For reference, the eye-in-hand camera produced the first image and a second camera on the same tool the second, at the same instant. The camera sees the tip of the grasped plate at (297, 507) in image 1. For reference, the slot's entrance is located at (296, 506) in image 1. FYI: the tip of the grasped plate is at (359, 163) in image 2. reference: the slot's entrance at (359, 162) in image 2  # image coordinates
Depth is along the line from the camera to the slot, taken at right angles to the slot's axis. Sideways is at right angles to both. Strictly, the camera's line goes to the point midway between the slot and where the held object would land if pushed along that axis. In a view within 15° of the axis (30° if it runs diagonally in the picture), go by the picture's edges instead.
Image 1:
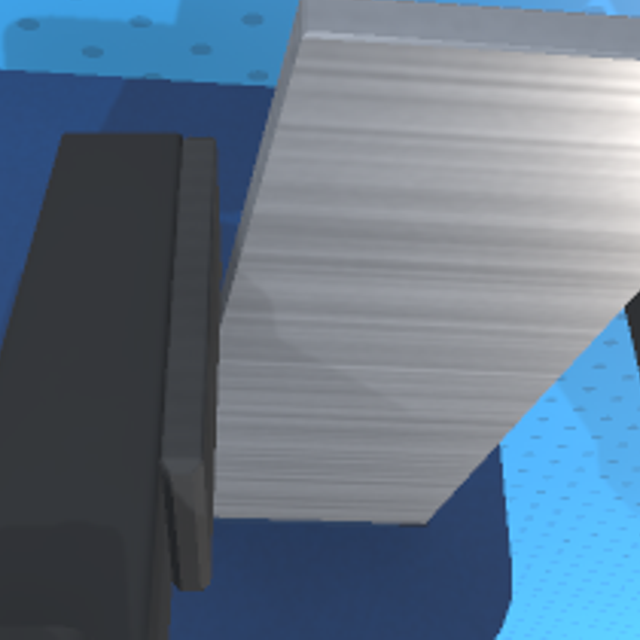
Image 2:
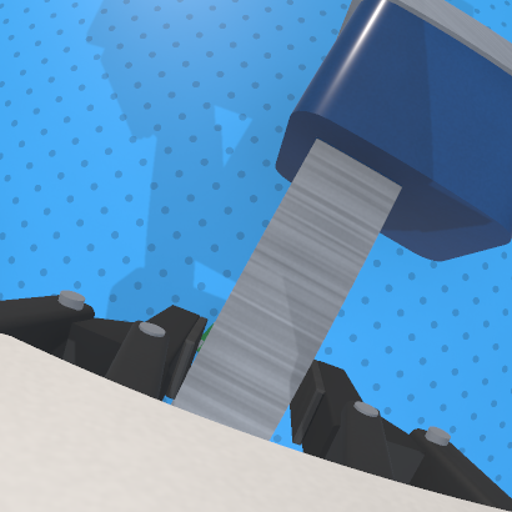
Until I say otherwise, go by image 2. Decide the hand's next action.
It's lined up and straight, so guide it straight in.
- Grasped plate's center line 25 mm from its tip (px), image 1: (345, 424)
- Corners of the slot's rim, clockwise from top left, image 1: (164, 485), (426, 493), (428, 527), (162, 520)
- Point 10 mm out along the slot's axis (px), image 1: (313, 477)
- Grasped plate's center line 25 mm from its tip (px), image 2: (310, 254)
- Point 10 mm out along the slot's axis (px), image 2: (340, 198)
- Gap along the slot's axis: 0 mm
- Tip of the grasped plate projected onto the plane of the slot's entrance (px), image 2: (359, 162)
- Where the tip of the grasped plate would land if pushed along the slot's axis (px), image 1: (296, 507)
